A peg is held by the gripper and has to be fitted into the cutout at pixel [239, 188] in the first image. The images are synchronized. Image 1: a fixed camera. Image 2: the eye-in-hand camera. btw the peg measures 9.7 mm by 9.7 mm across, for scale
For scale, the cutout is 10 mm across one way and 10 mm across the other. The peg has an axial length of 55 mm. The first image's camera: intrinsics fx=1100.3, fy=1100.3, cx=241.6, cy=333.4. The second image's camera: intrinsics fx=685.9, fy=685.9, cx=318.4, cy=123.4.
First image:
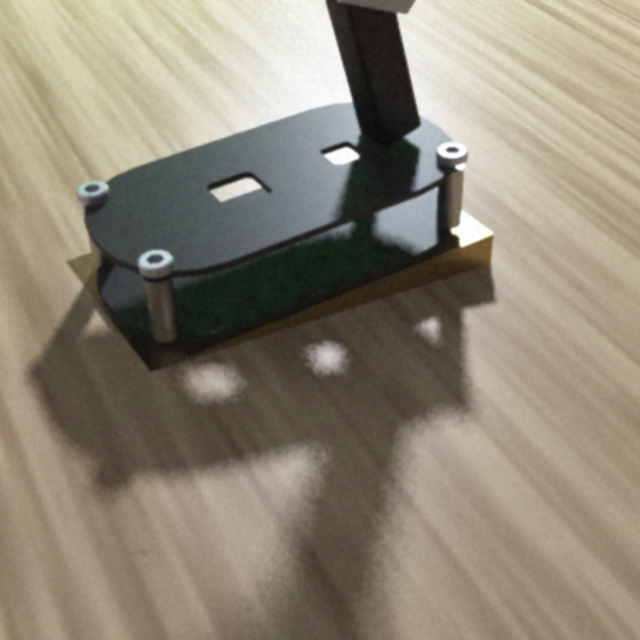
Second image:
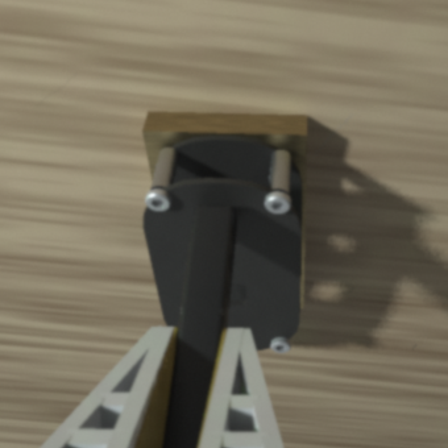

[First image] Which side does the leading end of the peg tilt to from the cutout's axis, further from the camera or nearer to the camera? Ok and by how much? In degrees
7 degrees further
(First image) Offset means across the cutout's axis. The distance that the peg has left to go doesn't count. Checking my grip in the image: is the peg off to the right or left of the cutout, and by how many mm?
Right, 30.0 mm
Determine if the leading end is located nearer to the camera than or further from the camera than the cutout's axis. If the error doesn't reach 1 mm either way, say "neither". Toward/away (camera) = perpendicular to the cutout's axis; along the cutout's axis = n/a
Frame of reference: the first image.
further
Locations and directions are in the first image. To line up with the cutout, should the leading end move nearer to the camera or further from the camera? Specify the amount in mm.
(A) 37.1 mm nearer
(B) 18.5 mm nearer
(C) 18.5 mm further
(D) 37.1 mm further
B
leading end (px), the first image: [390, 128]
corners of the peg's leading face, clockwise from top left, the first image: [357, 130], [396, 107], [424, 125], [384, 150]
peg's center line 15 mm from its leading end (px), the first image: [375, 66]
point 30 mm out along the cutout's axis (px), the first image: [226, 40]
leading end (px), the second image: [216, 214]
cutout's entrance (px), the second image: [228, 294]
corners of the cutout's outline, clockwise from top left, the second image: [208, 283], [245, 284], [247, 305], [211, 304]
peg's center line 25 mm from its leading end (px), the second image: [204, 316]
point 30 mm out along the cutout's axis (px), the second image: [215, 399]
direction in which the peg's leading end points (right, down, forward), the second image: [0.02, -0.83, 0.56]
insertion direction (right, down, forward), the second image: [0.01, -0.66, 0.75]
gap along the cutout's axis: 1.3 mm
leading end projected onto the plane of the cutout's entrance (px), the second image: [217, 210]
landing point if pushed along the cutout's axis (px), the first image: [390, 133]
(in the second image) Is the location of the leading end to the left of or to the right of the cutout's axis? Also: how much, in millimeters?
5.9 mm left
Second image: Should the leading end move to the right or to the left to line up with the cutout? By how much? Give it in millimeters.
5.9 mm right
